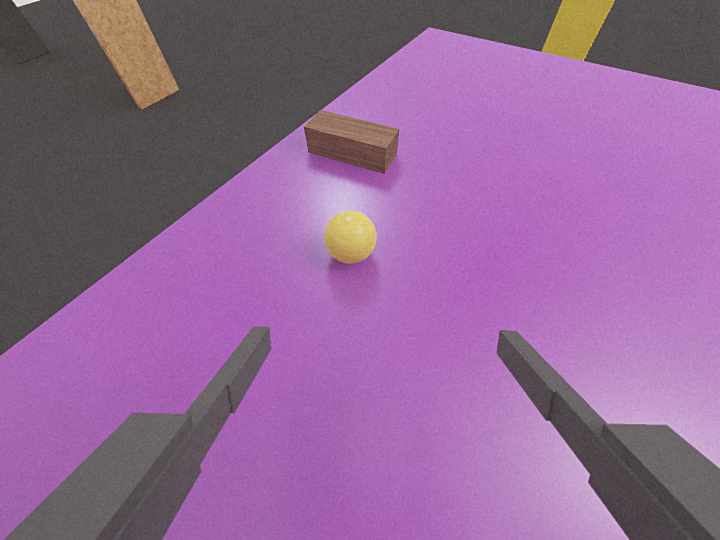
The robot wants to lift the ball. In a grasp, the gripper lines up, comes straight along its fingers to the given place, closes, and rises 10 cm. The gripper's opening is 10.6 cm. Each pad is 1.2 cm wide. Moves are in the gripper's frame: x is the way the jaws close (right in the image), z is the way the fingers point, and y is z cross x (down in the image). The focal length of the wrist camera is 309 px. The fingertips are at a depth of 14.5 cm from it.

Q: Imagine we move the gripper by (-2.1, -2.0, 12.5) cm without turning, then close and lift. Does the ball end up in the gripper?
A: Yes.

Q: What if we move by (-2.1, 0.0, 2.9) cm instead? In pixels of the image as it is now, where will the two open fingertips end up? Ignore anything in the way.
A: (250, 312) and (439, 314)

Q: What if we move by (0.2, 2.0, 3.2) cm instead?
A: (293, 341) and (474, 344)

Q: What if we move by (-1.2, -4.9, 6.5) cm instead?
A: (277, 218) and (445, 218)

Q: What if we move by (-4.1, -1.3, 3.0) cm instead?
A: (212, 289) and (402, 291)
